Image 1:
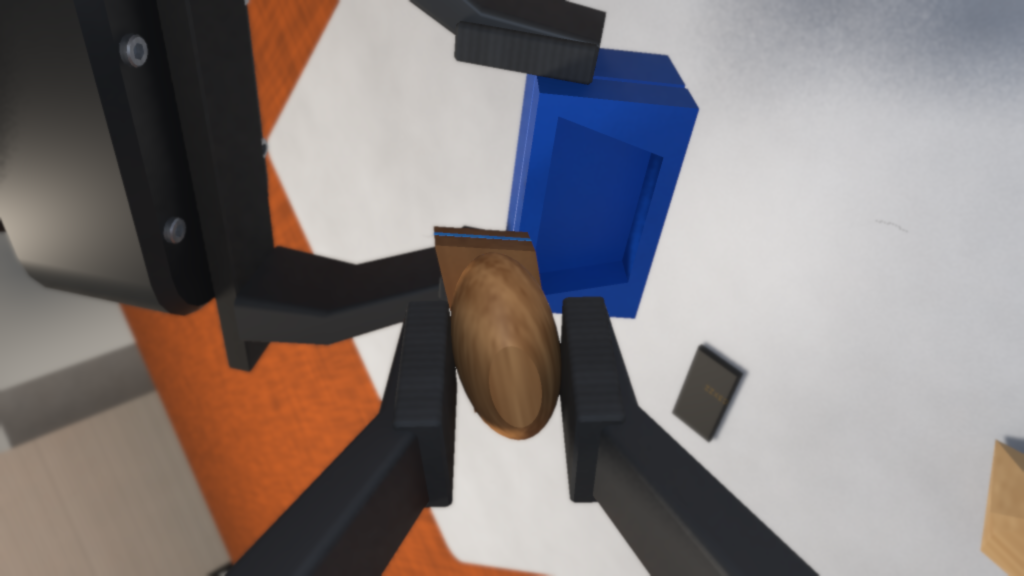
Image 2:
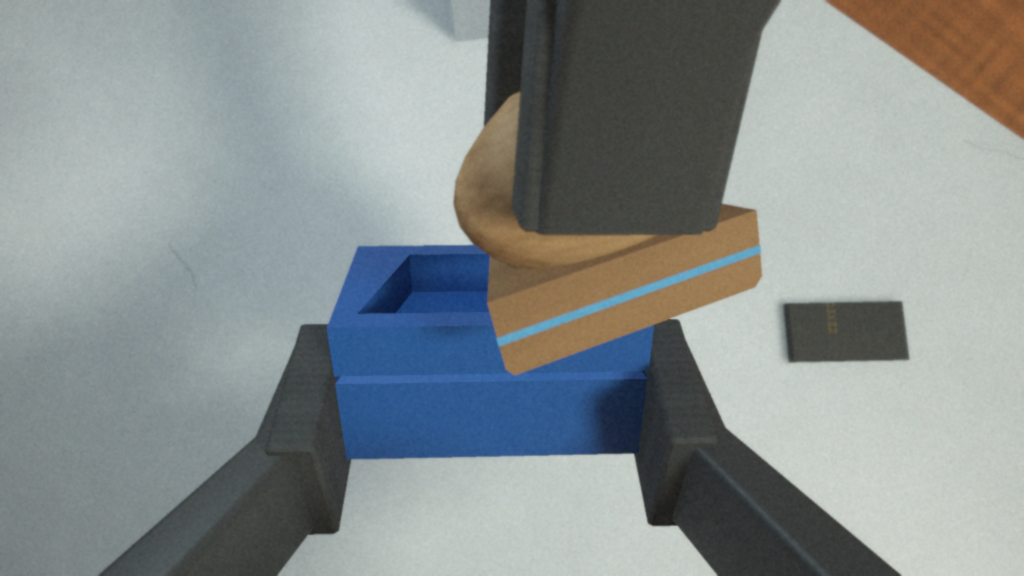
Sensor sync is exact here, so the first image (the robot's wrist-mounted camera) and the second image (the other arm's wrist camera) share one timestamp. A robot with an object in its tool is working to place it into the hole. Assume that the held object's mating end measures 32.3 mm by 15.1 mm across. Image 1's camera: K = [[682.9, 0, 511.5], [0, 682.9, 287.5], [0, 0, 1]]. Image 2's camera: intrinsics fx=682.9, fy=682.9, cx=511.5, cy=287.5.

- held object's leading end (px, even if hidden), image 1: (494, 298)
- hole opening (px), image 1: (593, 220)
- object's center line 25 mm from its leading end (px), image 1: (513, 376)
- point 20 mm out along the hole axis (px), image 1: (610, 294)
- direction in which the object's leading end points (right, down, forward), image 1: [-0.13, -0.44, 0.89]
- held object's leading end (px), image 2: (613, 306)
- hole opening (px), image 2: (491, 280)
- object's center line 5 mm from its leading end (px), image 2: (606, 270)
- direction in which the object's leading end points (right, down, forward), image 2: [0.23, 0.88, 0.42]
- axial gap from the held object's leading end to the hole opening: 0.004 m
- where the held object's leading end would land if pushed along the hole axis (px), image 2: (610, 336)
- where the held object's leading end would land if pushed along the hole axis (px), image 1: (494, 283)
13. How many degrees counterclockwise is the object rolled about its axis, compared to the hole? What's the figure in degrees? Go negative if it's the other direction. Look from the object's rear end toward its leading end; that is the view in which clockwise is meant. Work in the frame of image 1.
15
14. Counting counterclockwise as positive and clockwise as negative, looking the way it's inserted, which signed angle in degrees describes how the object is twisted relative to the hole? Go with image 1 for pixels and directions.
15°
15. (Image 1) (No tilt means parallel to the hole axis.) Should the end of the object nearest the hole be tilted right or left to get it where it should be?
right
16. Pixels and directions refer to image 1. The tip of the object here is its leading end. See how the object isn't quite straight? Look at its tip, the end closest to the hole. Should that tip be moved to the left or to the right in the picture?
Right
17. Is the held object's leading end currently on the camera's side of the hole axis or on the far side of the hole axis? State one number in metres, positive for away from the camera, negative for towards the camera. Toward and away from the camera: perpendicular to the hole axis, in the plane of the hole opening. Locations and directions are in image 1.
0.011
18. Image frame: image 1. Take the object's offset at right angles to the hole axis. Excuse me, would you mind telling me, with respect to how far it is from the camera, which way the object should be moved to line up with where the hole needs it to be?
Nearer the camera
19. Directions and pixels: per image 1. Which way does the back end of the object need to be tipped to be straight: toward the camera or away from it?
The back end needs to be tipped away from the camera.
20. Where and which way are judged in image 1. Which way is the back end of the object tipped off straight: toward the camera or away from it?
The back end is tipped toward the camera.
